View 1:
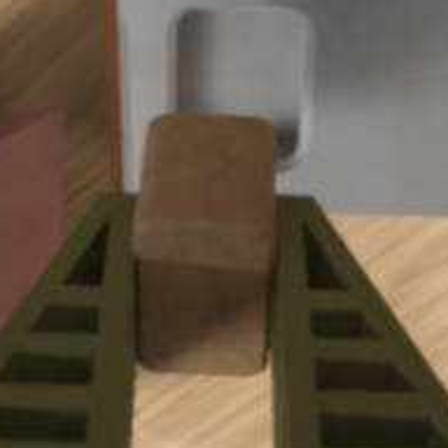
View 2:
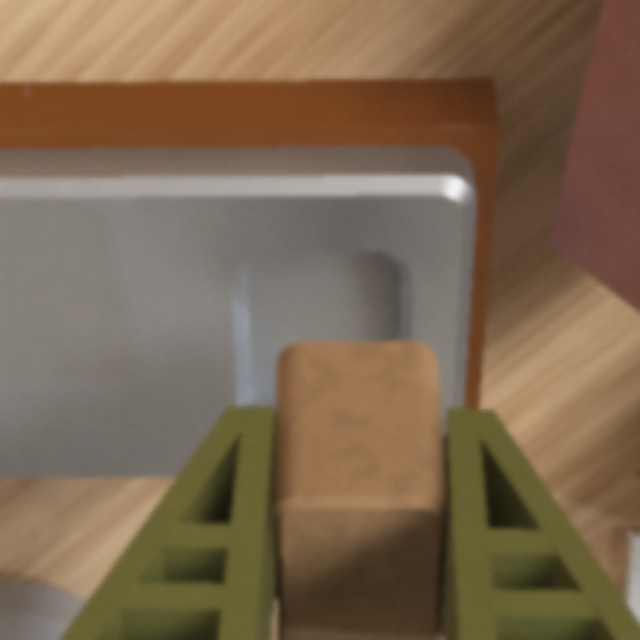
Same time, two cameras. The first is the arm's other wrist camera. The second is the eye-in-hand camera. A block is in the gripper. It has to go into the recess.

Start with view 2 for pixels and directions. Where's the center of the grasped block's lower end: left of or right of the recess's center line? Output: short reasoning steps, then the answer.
Leading end at (355, 423), recess at (322, 352)
Gap along the axis ≈ 15.9 mm
Pushed straight in, it lands at (353, 327)
Its miss has a component of 31.4 px right
Scale that way ≈ 9.29 px/mm
Offset = 31.4 / 9.29 = 3.4 mm
Answer: Right
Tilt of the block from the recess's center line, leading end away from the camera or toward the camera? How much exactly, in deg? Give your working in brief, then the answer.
Leading end at (355, 423)
20 mm back along its center line: (359, 573)
If it were straight, that would be at (358, 566)
The difference has a component of 7.0 px away from the camera
At about 7.72 px/mm, that's 7.0 / 7.72 = 0.9 mm
Its rear end leans asin(0.9 / 20) = 3° that way, so its leading end points toward the camera
Answer: Toward, 3°
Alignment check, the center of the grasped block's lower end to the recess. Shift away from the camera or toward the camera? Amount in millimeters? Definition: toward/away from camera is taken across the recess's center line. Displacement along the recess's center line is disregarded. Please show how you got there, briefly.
View 2: leading end at (355, 423), recess at (322, 352)
View 1: leading end at (209, 188), recess at (239, 93)
Let g be the gap along the axis, d the offset away from view 2's camera, and s the offset to the right in view 2
s ≈ 3.4 mm
In view 2 it looks 7.2 mm out along the axis: 0.62 g + 0.79 d - 0.01 s = 7.2
In view 1 it looks 11.9 mm out along the axis: 0.57 g - 0.82 d = 11.9
Solving: g = 16.0 mm, d = -3.4 mm
Answer: Away, 3.4 mm
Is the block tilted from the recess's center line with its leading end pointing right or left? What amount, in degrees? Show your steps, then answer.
Leading end at (355, 423)
20 mm back along its center line: (359, 573)
If it were straight, that would be at (358, 566)
The difference has a component of 0.7 px right
At about 10.96 px/mm, that's 0.7 / 10.96 = 0.1 mm
Its rear end leans asin(0.1 / 20) = 0° that way
Answer: 0°
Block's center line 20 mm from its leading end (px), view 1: (203, 293)
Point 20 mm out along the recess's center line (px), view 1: (236, 189)
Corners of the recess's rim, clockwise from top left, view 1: (175, 13), (308, 16), (298, 167), (176, 164)
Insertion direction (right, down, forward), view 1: [0.08, -0.63, 0.77]
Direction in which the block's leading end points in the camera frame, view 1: [0.08, -0.59, 0.80]
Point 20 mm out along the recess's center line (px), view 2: (322, 476)
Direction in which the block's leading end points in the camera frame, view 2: [0.03, -0.68, 0.74]
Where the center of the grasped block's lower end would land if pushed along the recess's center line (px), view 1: (213, 113)
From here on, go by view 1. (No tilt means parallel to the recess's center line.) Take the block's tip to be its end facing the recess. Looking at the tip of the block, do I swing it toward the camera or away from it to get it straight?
Toward
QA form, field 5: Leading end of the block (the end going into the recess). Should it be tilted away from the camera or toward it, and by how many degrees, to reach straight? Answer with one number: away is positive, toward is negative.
-3°
